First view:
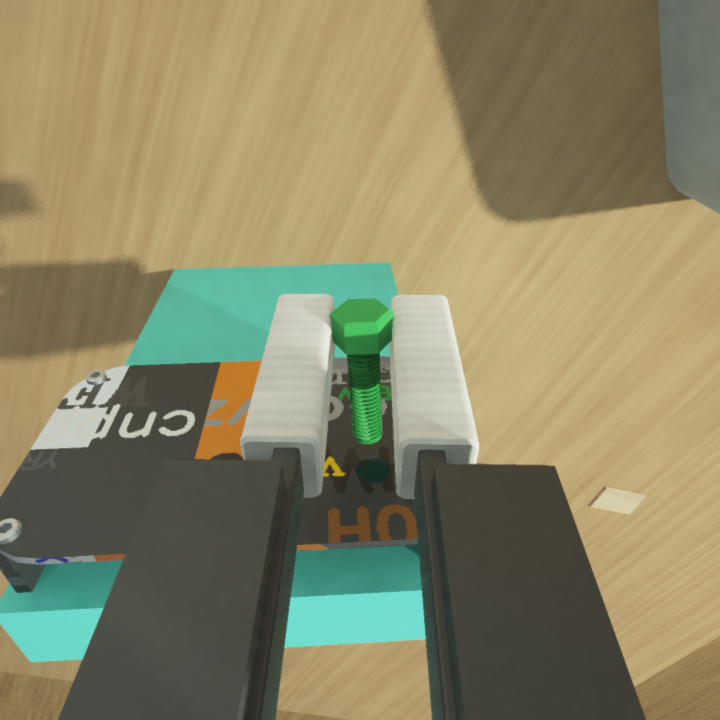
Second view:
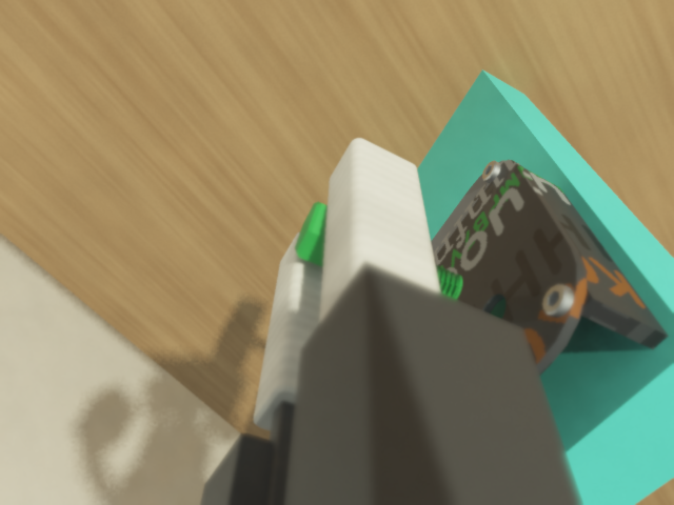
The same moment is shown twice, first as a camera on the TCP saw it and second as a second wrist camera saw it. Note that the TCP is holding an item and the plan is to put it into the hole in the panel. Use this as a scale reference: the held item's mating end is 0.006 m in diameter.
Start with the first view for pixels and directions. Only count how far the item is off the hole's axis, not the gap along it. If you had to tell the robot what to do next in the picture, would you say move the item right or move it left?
I'd say move it right.
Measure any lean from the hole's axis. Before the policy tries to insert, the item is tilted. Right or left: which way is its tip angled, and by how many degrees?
Right, 3 degrees
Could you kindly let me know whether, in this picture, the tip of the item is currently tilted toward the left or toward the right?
The tip is tilted toward the right.
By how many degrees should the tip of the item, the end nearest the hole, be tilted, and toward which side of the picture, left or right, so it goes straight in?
3° to the left
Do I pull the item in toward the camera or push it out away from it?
Pull it in toward the camera, 3 mm.
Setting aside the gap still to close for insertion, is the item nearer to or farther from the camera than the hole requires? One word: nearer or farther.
farther
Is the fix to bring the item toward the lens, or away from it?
Toward the lens, 3 mm.
